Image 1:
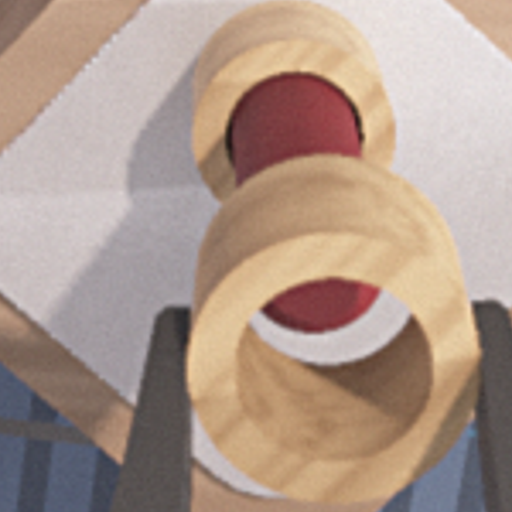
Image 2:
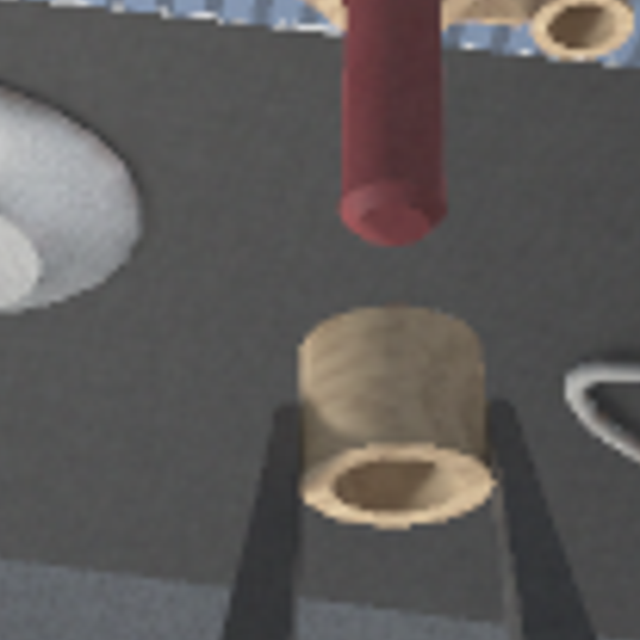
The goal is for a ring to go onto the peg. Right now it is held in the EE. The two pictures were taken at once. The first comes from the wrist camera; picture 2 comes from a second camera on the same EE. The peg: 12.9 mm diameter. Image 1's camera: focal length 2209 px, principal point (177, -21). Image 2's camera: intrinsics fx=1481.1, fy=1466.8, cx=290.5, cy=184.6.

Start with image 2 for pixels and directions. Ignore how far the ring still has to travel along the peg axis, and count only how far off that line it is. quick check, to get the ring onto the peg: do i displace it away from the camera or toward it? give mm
toward the camera, 5.2 mm

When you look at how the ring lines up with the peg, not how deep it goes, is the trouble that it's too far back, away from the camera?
Yes

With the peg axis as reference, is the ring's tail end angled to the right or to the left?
Right

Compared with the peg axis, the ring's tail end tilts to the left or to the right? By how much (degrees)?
Right, 2°
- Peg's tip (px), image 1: (315, 274)
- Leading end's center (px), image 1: (327, 279)
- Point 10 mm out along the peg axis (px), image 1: (322, 319)
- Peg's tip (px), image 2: (393, 225)
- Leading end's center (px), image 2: (390, 350)
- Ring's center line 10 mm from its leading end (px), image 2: (393, 427)
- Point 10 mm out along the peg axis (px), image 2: (393, 296)
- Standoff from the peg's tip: 14.3 mm
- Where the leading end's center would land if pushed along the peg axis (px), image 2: (390, 249)
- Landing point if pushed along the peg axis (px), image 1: (317, 217)

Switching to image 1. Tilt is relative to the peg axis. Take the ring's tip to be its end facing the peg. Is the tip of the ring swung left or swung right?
It's swung right.

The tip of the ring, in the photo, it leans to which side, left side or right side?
right
